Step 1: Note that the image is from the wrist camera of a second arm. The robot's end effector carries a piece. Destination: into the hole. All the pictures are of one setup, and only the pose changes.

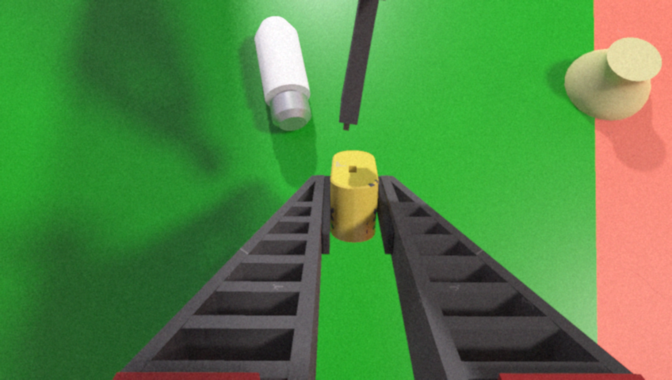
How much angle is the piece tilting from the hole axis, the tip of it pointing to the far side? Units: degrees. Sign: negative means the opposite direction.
17
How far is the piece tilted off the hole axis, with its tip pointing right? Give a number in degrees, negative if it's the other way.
-8
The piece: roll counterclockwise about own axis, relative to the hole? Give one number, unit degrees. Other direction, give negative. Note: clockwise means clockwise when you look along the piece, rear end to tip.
0
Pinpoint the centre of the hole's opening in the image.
(352, 168)
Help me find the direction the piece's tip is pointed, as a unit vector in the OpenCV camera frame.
[-0.13, 0.74, 0.66]
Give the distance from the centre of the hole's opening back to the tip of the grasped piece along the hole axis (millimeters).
12 mm

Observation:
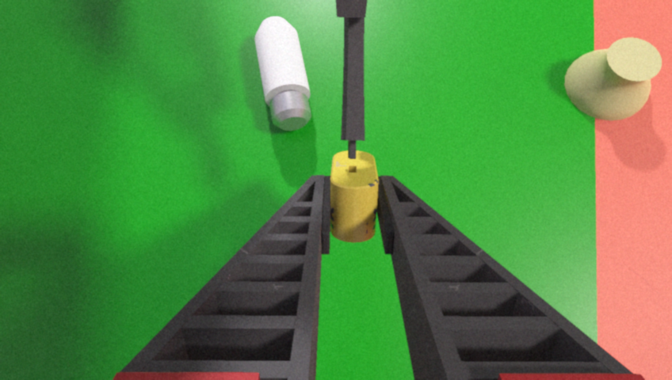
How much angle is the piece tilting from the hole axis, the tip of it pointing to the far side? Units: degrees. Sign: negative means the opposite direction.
-16
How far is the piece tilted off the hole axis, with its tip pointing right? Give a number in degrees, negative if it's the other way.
1
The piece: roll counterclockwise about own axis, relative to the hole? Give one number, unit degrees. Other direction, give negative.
6
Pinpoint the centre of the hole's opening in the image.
(352, 168)
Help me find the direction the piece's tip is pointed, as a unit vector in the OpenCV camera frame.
[-0.01, 0.99, 0.14]
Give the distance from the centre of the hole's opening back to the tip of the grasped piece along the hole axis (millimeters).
5 mm

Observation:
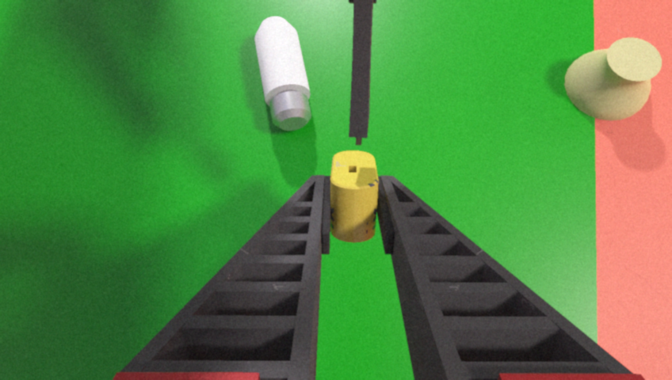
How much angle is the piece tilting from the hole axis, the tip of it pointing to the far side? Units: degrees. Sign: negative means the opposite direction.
13
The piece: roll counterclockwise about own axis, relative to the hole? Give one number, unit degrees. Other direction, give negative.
-4
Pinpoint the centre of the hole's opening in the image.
(352, 168)
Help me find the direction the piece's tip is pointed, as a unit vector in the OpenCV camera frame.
[0.00, 0.80, 0.60]
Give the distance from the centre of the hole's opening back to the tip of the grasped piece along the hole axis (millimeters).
8 mm

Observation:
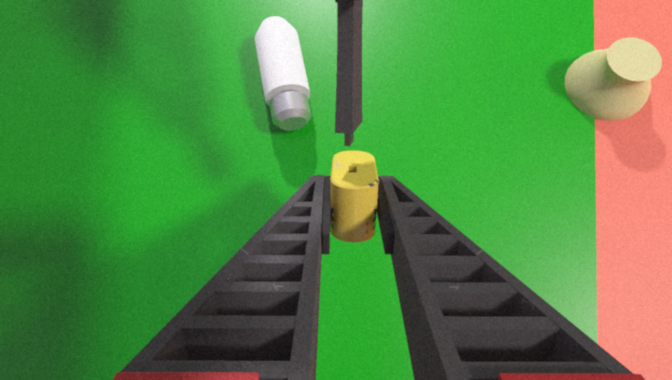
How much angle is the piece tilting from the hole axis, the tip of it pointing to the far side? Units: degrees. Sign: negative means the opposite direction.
0
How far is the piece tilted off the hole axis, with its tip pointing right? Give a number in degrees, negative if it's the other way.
1
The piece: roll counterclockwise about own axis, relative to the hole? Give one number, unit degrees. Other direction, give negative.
-13
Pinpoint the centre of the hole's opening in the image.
(352, 168)
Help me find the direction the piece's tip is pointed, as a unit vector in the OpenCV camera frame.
[0.00, 0.91, 0.41]
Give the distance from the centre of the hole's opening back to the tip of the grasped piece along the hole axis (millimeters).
7 mm

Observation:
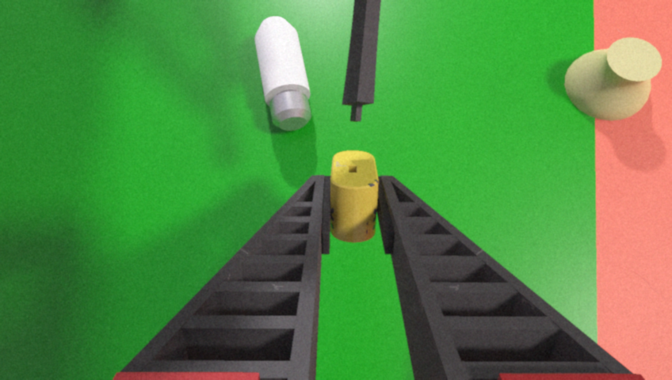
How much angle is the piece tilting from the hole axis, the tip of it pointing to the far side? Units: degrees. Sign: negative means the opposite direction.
-17
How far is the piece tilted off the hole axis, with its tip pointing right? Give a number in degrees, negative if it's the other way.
-4
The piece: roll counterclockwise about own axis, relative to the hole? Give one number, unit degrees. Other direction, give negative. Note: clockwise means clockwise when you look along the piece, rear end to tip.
18
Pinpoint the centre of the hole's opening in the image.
(352, 168)
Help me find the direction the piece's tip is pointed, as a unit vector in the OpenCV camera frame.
[-0.09, 0.99, 0.12]
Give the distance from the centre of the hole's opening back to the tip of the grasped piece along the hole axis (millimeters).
13 mm

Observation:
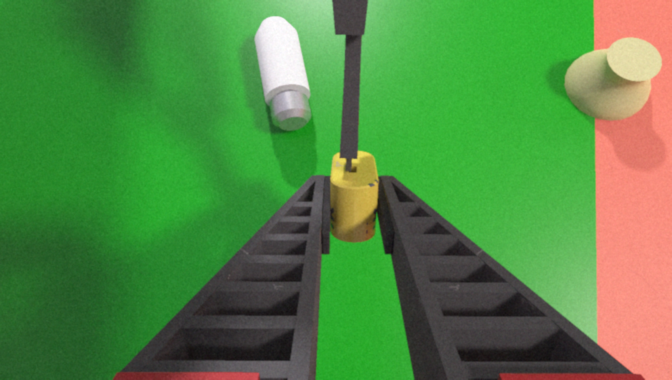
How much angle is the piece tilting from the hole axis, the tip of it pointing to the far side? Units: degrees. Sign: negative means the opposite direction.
-5
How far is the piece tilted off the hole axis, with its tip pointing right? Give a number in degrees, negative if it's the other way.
-1
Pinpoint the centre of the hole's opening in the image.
(352, 168)
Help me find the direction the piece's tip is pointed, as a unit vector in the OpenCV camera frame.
[-0.03, 0.94, 0.33]
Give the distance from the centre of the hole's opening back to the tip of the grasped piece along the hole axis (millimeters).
0 mm

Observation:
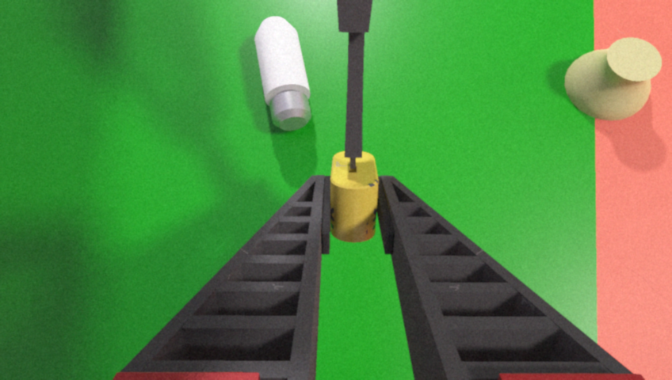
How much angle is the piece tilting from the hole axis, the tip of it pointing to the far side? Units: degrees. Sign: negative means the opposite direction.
0
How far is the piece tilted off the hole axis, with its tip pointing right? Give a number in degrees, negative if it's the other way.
0
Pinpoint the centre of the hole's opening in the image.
(352, 168)
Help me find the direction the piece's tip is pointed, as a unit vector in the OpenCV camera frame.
[-0.01, 0.91, 0.41]
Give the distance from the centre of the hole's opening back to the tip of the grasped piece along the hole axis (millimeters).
1 mm

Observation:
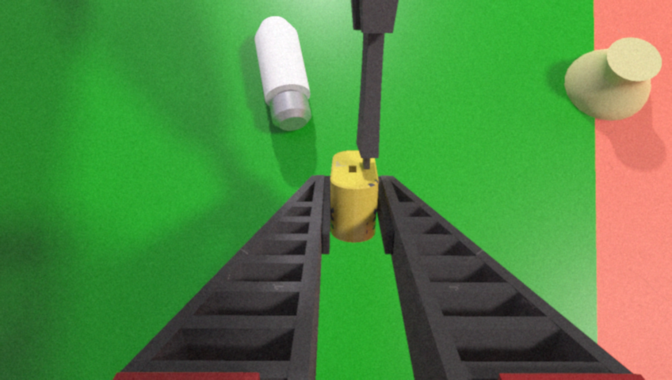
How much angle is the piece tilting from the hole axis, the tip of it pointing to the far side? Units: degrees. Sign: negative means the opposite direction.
0
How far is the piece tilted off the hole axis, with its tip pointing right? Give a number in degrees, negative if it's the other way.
-1
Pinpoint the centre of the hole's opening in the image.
(352, 168)
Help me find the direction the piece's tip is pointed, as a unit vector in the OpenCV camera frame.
[-0.02, 0.91, 0.41]
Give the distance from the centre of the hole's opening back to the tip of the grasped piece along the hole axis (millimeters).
1 mm
